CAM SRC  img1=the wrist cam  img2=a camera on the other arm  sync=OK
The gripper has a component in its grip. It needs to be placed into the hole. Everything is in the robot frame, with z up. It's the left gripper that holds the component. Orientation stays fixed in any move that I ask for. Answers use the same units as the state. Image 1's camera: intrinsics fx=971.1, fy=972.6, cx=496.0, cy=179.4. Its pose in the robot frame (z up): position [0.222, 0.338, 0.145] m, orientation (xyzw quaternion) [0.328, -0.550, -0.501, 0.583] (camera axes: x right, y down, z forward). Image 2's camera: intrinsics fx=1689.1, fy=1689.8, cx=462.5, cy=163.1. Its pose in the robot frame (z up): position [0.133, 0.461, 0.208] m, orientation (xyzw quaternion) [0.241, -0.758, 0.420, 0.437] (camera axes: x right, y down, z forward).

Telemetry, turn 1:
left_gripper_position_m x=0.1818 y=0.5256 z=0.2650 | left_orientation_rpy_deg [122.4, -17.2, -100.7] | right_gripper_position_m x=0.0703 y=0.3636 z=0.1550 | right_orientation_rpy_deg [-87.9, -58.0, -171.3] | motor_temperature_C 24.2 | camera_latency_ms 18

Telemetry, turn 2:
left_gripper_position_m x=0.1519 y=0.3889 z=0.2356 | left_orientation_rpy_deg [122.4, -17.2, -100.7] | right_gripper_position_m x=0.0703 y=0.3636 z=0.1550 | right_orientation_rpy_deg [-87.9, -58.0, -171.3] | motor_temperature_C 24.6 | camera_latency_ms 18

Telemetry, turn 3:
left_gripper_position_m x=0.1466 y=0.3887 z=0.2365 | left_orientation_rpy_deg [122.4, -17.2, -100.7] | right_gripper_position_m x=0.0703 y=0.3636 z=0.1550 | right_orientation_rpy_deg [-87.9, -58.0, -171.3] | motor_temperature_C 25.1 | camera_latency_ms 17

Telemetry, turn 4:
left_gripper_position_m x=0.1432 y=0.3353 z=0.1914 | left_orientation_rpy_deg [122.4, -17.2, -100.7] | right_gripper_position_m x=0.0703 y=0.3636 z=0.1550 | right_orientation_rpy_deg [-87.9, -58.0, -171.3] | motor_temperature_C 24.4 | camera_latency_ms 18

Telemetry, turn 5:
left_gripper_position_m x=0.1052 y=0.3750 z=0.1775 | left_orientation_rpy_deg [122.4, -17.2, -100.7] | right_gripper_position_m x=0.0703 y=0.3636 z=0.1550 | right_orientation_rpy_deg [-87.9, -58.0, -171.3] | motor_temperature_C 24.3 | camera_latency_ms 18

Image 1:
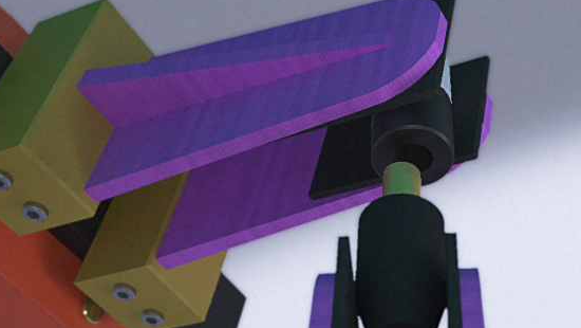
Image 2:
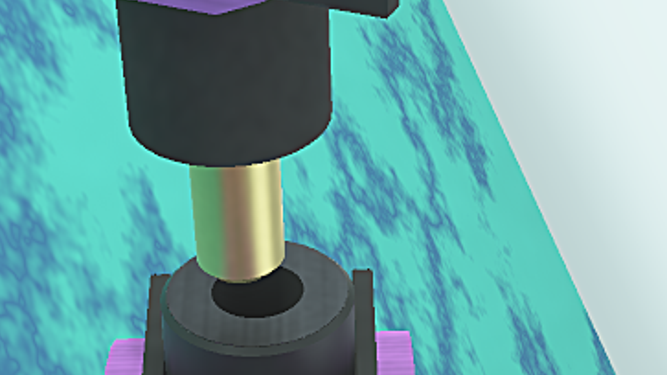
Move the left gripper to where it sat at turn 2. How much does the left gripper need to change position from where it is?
x=0.0467 y=0.0139 z=0.0581
